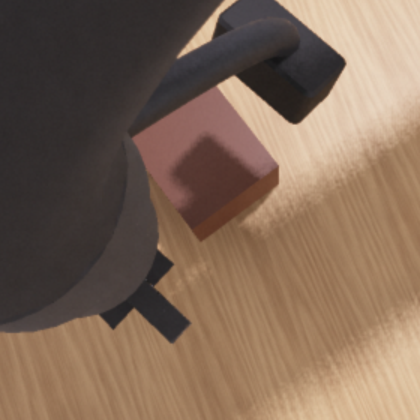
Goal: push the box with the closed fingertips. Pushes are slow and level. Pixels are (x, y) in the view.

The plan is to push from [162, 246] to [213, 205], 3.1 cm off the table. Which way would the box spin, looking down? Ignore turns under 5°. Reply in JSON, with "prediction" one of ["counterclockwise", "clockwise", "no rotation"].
{"prediction": "counterclockwise"}
